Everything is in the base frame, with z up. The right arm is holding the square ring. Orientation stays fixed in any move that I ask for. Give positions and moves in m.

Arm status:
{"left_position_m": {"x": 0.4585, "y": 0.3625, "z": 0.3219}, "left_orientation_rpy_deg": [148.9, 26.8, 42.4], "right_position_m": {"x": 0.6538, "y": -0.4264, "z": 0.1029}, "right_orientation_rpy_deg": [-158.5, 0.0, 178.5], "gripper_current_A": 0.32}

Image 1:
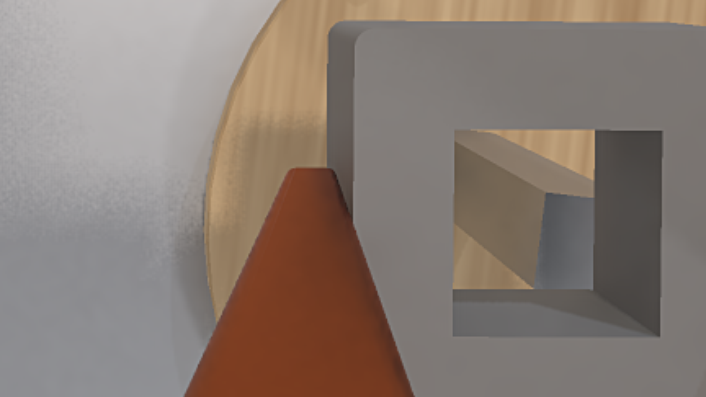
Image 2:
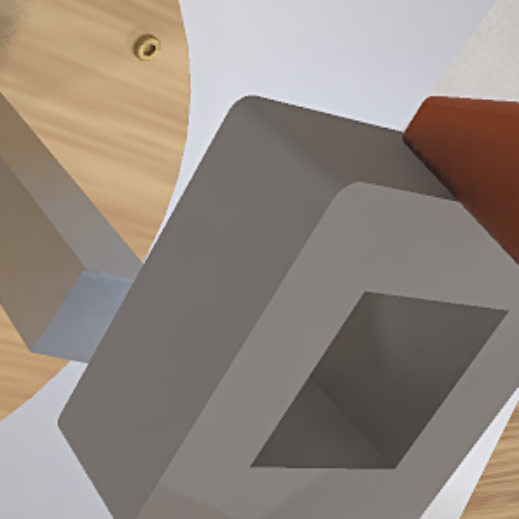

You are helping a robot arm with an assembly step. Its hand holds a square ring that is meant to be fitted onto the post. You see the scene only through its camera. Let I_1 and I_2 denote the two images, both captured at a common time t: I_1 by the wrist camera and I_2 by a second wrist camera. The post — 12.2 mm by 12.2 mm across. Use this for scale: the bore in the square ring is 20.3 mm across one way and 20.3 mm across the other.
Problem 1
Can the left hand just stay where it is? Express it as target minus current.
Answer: {"x": 0.0000, "y": 0.0000, "z": 0.0000}
